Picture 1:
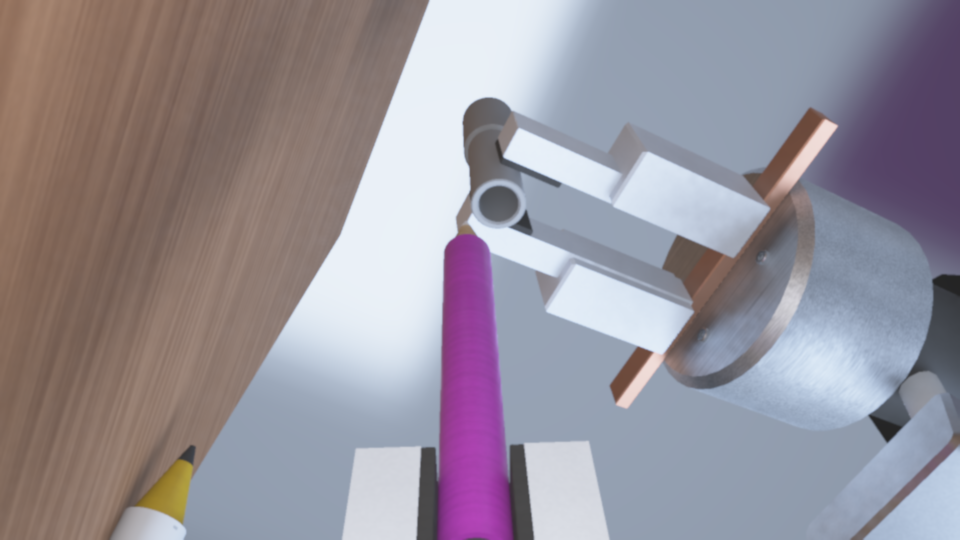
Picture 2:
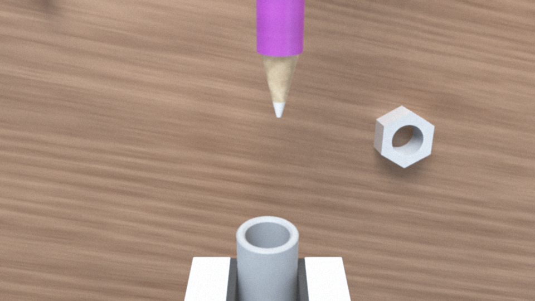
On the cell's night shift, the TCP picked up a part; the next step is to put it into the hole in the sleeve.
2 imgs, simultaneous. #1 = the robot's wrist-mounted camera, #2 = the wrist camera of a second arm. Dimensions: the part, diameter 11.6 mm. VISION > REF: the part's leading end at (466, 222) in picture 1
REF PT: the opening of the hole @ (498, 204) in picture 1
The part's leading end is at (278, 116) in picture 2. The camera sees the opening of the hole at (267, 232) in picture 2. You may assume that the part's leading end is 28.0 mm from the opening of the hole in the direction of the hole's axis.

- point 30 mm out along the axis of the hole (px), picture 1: (504, 253)
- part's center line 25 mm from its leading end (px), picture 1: (467, 270)
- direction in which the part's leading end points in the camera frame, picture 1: [-0.03, -0.50, 0.87]
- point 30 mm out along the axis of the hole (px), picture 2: (267, 128)
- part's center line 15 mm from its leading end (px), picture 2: (279, 60)
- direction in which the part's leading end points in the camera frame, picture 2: [0.00, 0.91, 0.42]
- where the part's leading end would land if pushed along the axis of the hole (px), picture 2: (277, 206)
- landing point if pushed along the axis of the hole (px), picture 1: (464, 179)
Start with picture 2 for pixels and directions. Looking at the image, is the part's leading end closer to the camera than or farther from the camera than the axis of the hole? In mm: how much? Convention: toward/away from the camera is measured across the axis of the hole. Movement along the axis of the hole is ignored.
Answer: 13.0 mm farther
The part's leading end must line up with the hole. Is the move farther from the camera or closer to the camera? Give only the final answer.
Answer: closer
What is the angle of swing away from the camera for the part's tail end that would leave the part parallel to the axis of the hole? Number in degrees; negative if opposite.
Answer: -1
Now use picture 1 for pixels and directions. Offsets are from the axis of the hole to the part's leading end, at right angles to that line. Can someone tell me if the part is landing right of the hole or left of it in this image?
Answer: It's landing left of it.
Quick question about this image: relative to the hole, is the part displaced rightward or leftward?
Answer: It's displaced leftward.
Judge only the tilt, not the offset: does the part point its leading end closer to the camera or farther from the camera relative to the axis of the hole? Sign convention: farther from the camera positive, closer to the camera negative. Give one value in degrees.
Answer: 0
